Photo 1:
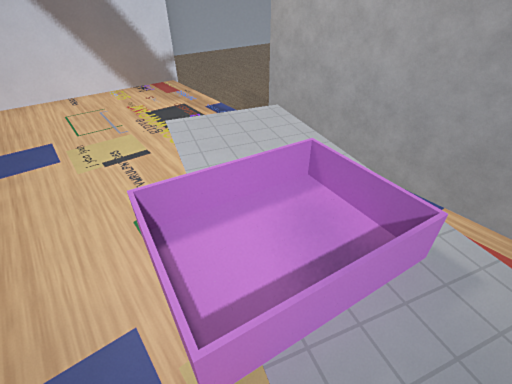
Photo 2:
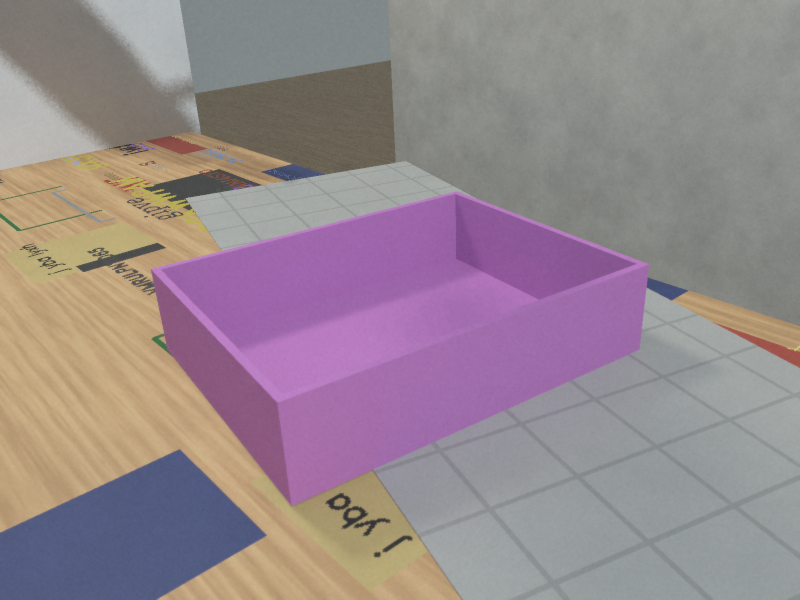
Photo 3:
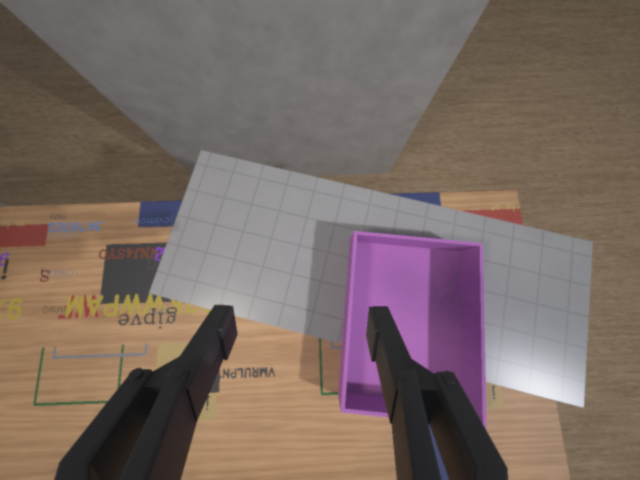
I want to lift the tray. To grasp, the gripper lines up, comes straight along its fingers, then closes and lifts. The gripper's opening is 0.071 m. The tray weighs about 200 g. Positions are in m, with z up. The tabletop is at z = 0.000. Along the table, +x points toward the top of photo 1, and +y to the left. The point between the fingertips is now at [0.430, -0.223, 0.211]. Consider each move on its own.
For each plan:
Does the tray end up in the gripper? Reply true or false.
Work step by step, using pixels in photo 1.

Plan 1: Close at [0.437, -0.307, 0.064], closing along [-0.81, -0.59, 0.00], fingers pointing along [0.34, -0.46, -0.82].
Open fingertips: [278, 115] and [323, 136]
Their height above the table: 0.064 m
Way in: clear.
Between the pads: nothing. They close 0.015 m short of it.
Answer: false

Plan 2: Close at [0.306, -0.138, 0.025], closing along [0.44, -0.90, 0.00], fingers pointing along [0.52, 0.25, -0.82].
Open fingertips: [52, 253] and [150, 225]
Their height above the table: 0.025 m
Way in: clear.
The fingers overlap it by 0.035 m from their tips.
Width at the pads: 0.006 m
Once gripped, the pads press on it head-on.
Weight: about 200 g
Center of mass: [276, 232]
The pads can hold that.
Answer: true

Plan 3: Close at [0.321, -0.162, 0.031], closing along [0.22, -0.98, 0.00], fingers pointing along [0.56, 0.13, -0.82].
Open fingertips: [92, 226] and [182, 213]
Their height above the table: 0.031 m
Way in: clear.
The fingers overlap it by 0.028 m from their tips.
Width at the pads: 0.012 m
Once gripped, the pads press on it head-on.
Weight: about 200 g
Center of mass: [276, 232]
The pads can hold that.
Answer: true
